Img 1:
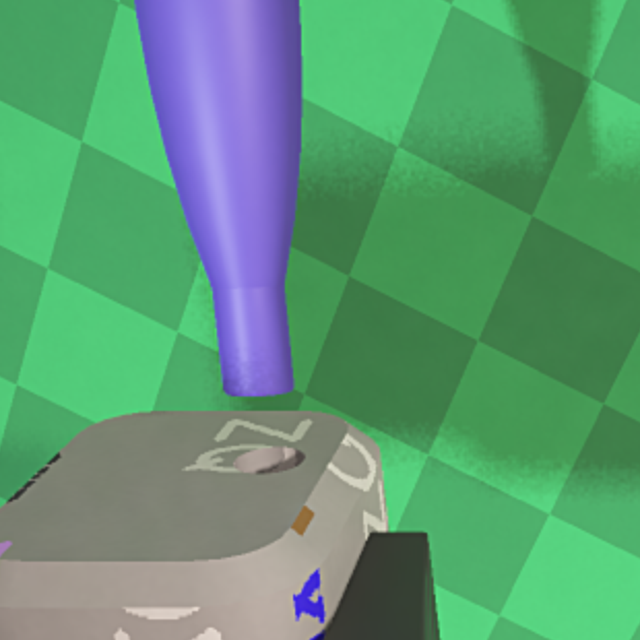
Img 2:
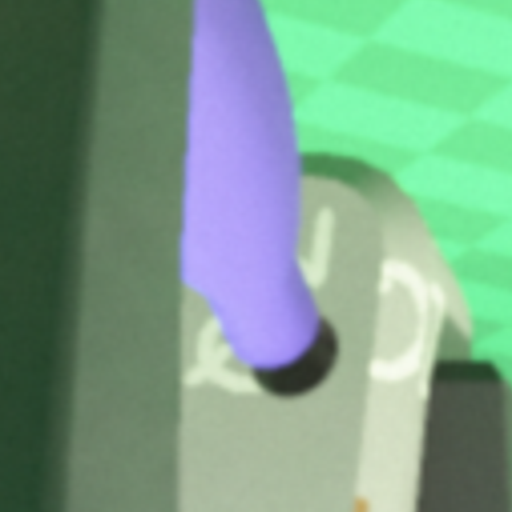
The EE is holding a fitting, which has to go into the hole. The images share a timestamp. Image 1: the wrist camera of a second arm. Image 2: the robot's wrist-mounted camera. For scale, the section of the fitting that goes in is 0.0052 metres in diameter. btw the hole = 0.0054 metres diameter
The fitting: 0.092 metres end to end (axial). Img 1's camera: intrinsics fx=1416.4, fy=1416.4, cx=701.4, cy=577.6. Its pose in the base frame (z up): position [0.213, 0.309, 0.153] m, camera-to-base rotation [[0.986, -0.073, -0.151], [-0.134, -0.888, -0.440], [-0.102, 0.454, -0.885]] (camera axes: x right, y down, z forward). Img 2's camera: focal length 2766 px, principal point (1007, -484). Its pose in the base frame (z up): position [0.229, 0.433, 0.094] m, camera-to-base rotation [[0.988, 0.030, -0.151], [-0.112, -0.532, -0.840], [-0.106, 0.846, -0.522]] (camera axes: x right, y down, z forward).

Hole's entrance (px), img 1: (269, 460)
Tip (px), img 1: (259, 391)
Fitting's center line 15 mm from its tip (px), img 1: (237, 185)
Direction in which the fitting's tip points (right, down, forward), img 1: [0.02, 0.96, 0.29]
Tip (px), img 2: (274, 326)
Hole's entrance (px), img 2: (292, 352)
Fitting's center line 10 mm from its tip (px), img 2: (239, 245)
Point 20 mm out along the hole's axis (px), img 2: (218, 256)
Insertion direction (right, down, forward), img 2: [-0.02, 0.52, 0.86]
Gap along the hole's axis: 6 mm
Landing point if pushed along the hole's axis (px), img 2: (293, 351)
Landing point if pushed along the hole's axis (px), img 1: (269, 459)
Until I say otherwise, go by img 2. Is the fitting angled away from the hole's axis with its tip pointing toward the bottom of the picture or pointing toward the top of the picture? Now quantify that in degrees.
10.8° down
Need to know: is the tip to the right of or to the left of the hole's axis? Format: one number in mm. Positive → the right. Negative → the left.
0
